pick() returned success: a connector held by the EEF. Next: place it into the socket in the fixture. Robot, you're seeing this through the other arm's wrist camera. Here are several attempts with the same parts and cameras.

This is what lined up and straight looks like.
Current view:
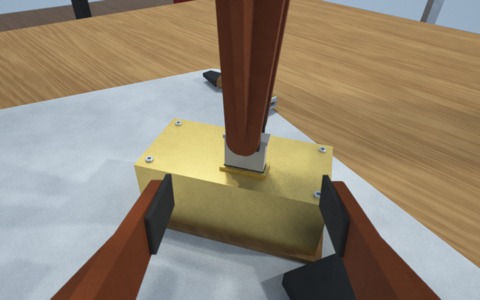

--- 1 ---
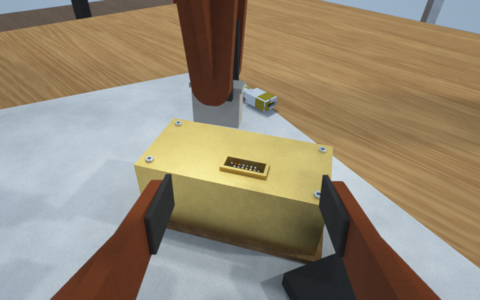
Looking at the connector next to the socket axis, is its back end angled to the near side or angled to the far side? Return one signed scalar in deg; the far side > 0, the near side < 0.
0

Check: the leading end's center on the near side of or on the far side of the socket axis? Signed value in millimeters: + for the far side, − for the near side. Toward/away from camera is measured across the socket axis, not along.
-5.4

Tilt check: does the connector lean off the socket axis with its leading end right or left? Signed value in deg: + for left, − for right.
0

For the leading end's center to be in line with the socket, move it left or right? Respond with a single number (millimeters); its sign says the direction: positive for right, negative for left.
12.7

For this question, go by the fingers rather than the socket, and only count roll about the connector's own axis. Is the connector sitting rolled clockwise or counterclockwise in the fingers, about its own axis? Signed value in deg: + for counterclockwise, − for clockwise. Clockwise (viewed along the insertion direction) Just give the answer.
0

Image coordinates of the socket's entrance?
(245, 164)

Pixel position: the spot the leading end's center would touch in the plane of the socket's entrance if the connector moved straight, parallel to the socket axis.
(218, 171)

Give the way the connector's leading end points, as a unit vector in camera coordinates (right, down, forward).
[-0.04, 0.79, 0.61]
